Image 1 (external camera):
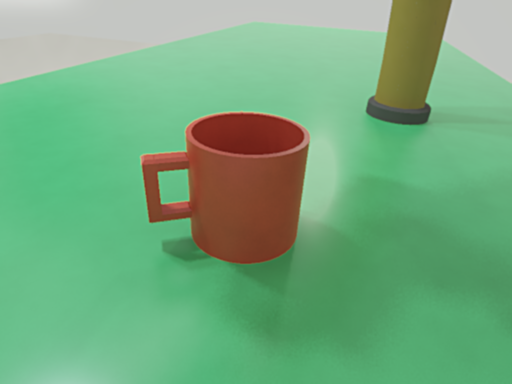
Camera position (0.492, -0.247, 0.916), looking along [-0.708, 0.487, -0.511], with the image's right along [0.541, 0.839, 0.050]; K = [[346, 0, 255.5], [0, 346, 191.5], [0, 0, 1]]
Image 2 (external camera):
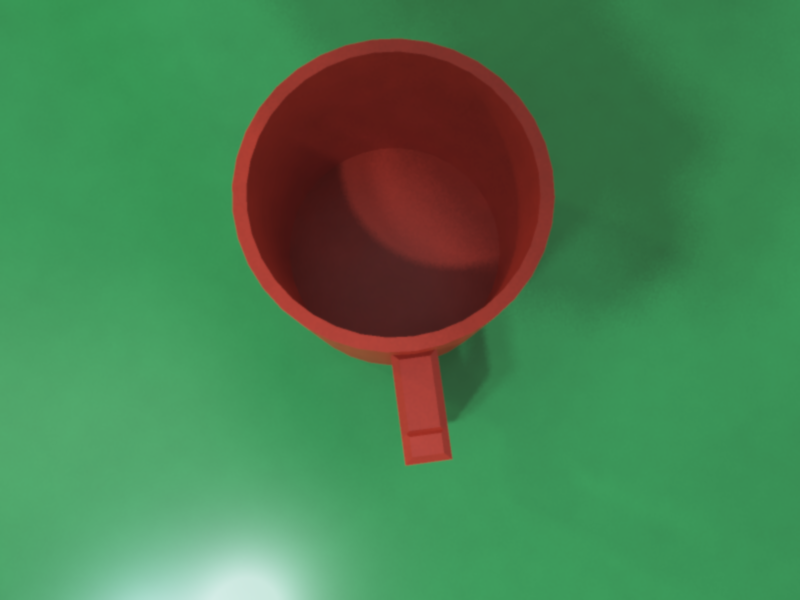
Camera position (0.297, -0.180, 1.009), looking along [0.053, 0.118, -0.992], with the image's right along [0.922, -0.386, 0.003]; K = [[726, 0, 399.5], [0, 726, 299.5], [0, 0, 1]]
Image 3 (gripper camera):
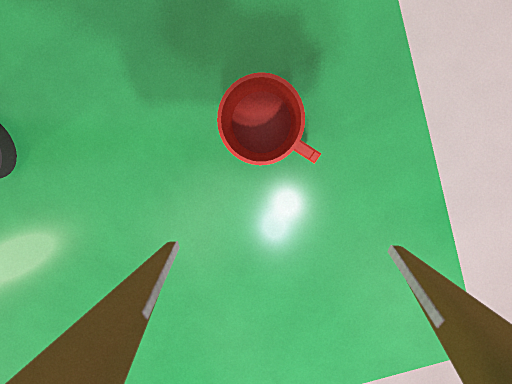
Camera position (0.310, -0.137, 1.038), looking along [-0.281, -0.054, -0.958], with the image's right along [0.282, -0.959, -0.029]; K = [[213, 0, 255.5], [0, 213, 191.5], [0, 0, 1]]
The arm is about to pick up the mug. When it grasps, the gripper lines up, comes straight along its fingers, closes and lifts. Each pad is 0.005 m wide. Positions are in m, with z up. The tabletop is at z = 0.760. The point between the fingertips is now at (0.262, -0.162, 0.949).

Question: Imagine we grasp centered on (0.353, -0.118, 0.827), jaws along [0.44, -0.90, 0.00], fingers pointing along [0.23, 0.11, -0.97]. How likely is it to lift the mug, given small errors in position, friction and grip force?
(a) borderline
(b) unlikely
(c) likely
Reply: b
